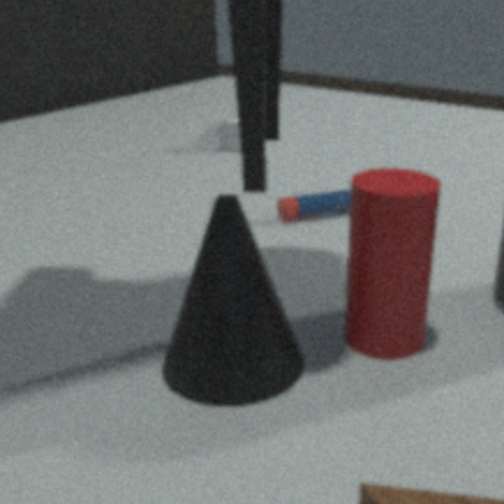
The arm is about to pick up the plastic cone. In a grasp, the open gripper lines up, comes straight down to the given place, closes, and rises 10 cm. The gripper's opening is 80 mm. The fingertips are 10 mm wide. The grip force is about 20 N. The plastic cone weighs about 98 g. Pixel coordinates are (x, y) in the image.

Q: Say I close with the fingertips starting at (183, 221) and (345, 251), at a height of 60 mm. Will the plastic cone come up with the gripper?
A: No.
